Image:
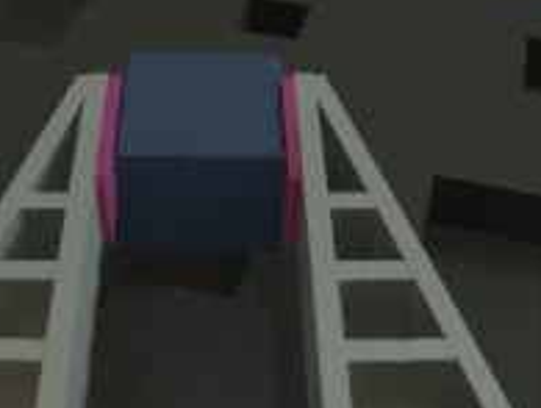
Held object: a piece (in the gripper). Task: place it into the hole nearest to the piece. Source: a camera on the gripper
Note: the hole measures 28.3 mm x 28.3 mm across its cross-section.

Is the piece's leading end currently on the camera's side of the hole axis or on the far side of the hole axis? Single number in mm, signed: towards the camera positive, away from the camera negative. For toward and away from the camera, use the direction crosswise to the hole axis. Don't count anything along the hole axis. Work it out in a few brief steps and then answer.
Leading end at (200, 200), hole at (177, 220)
Gap along the axis ≈ 7.8 mm
Pushed straight in, it lands at (201, 234)
Its miss has a component of 14.7 px towards the camera
Scale that way ≈ 4.22 px/mm
Offset = 14.7 / 4.22 = 3.5 mm
Answer: 3.5
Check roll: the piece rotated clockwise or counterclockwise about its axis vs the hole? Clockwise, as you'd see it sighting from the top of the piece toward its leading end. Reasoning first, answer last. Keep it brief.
Across its leading end, its midline runs from (130, 199) to (271, 201)
Matched to the hole, that would run from (134, 186) to (269, 215)
So it's rolled about 17° counterclockwise
Answer: counterclockwise
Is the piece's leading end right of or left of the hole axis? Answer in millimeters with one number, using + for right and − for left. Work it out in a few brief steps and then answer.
Leading end at (200, 200), hole at (177, 220)
Gap along the axis ≈ 7.8 mm
Pushed straight in, it lands at (201, 234)
Its miss has a component of 23.6 px right
Scale that way ≈ 5.96 px/mm
Offset = 23.6 / 5.96 = 4.0 mm
Answer: 4.0
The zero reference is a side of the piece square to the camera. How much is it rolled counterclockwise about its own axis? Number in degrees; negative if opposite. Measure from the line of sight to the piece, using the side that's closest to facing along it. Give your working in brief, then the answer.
Across its leading end, its midline runs from (130, 199) to (271, 201)
Square to the camera, that would run from (130, 200) to (271, 200)
So it's rolled about 1° clockwise
Answer: -1
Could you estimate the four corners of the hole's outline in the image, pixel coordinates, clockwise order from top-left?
(128, 152), (279, 182), (234, 299), (68, 260)
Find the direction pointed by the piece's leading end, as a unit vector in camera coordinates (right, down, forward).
[-0.01, 0.76, 0.65]
